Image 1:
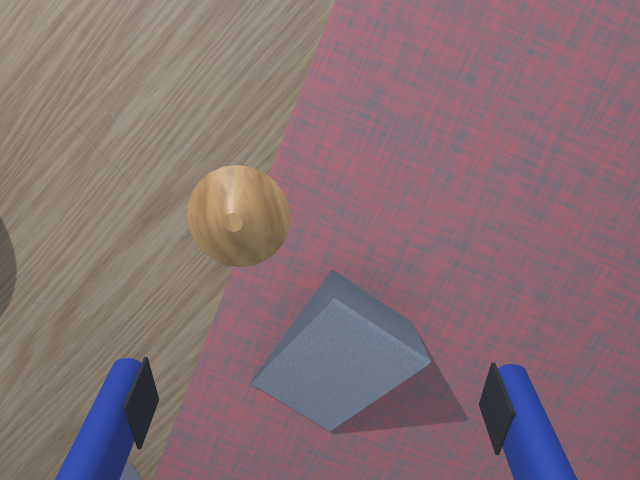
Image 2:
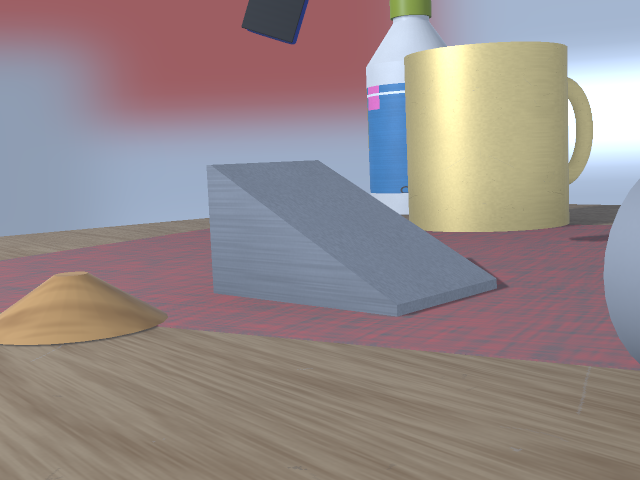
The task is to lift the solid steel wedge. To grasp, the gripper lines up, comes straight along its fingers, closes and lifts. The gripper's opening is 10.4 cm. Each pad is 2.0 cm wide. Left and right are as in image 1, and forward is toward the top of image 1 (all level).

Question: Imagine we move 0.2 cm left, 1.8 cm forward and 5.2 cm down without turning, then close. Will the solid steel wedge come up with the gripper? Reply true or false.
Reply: false

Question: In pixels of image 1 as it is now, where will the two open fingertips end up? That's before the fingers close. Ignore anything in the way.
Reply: (190, 274) and (439, 278)

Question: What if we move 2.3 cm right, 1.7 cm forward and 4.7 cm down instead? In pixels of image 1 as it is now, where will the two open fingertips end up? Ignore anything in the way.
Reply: (248, 280) and (504, 284)

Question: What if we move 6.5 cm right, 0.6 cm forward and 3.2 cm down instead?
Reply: (354, 320) and (629, 324)

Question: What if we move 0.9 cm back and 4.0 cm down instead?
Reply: (191, 347) and (448, 351)
